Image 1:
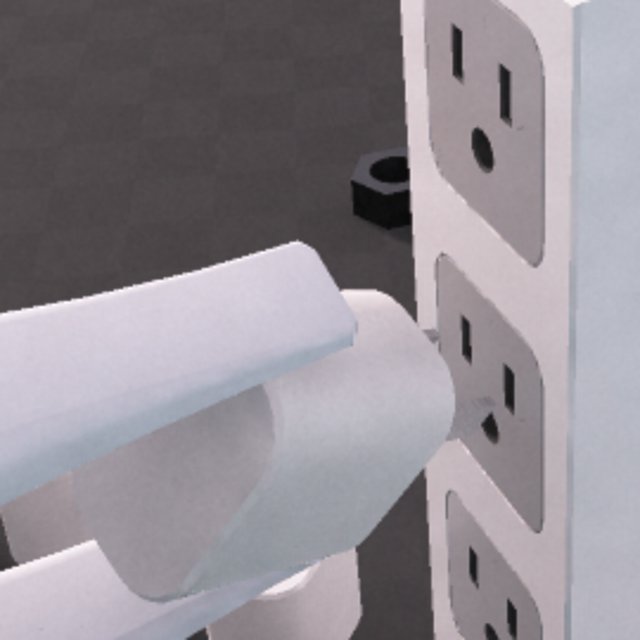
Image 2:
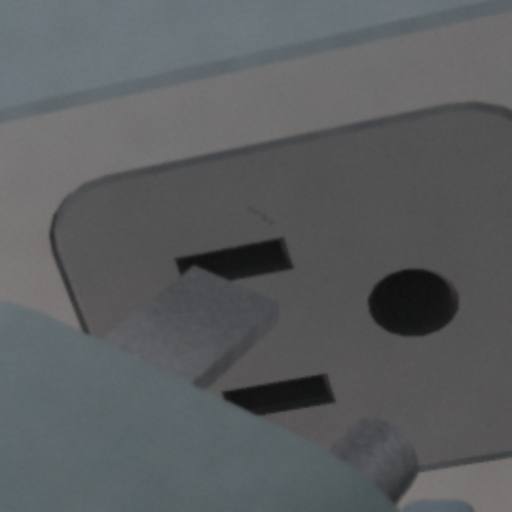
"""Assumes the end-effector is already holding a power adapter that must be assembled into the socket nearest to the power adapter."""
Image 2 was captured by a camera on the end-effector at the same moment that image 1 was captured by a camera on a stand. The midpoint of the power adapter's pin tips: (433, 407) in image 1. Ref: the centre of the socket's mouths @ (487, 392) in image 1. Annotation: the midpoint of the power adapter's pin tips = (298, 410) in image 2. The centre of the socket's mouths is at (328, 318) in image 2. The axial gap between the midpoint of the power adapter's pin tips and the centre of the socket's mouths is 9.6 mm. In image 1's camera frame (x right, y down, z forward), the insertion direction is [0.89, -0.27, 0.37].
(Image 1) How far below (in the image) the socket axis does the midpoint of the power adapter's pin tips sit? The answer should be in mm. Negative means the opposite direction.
-0.6
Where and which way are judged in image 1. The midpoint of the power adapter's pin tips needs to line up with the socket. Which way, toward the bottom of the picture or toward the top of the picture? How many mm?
down, 0.6 mm
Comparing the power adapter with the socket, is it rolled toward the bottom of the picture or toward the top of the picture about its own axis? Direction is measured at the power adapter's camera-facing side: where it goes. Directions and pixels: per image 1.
down
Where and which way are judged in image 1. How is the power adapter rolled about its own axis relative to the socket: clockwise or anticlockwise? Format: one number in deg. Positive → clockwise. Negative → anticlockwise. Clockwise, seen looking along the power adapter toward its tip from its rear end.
18
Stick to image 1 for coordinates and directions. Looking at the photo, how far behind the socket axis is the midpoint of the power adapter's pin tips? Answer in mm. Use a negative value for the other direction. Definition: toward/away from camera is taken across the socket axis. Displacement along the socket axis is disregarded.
-3.3
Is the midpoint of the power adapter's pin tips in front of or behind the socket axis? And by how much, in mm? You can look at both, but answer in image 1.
in front, 3.3 mm
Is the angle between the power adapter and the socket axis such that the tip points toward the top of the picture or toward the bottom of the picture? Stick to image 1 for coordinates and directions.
down
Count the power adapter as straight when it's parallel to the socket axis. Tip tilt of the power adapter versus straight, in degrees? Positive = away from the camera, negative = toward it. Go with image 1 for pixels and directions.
+35°
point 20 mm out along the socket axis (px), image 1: (359, 438)
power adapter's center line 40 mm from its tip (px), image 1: (228, 443)
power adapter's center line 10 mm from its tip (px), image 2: (223, 488)
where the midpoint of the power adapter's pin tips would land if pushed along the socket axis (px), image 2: (283, 303)
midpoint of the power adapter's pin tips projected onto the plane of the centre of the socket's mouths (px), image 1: (494, 385)
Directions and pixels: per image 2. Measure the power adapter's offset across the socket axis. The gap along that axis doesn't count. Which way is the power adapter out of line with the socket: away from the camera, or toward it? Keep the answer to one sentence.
It is out of line toward the camera.
